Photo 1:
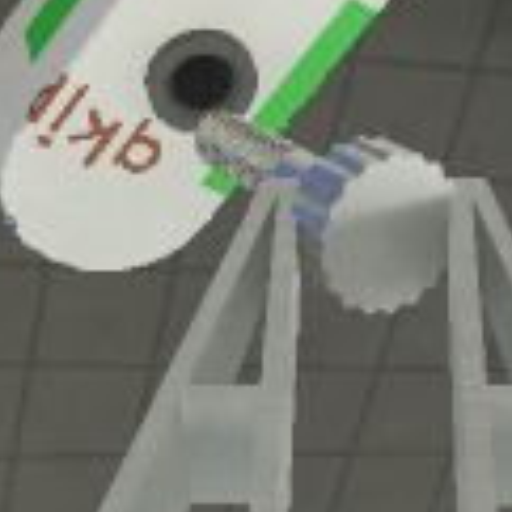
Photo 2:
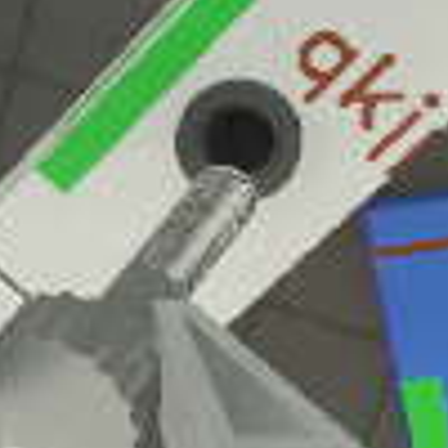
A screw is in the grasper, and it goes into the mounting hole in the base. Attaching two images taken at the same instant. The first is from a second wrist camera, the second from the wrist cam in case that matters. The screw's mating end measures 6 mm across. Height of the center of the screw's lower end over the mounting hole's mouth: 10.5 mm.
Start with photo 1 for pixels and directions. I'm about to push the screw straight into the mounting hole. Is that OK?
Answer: No. Swing the screw's rear end 20 deg to the left and 10 deg further from the camera, pivoting on its tip. Shift the screw 1 mm further from the camera. Then push it straight in.
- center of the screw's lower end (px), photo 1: x=219, y=138
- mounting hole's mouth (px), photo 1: x=203, y=87
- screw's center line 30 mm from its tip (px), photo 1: x=383, y=229
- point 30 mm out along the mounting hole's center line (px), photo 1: x=268, y=259
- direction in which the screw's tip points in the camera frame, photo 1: [-0.54, -0.32, 0.78]
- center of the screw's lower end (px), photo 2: x=228, y=192
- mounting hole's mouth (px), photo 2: x=237, y=145
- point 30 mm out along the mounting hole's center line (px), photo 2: x=192, y=274
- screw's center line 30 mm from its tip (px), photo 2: x=64, y=397
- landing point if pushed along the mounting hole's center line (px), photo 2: x=242, y=151
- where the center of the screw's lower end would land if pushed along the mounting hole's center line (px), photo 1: x=198, y=83

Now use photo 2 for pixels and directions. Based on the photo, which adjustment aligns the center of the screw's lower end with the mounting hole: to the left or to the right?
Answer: left

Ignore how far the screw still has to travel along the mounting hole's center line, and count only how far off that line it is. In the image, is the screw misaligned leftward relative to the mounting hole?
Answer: No
